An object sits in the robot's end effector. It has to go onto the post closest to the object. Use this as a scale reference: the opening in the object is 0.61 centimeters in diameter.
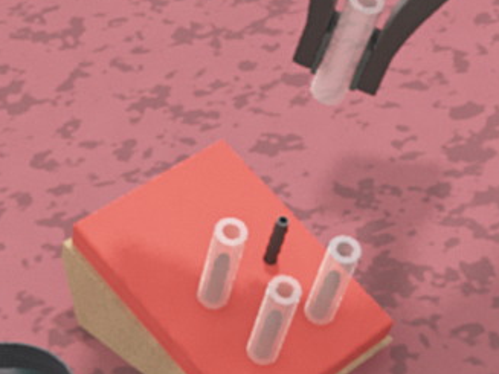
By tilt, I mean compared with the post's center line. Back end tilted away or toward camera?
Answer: away
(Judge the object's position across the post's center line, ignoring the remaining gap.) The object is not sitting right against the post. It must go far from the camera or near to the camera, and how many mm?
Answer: Near to the camera, by 3.9 mm.
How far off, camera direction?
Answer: 3.9 mm too far from the camera.
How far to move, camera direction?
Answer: 3.9 mm toward the camera.
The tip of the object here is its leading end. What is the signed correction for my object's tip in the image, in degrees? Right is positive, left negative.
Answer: 3°
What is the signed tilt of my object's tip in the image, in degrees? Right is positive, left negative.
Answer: -3°
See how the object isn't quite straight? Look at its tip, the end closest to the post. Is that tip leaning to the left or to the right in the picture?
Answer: Left
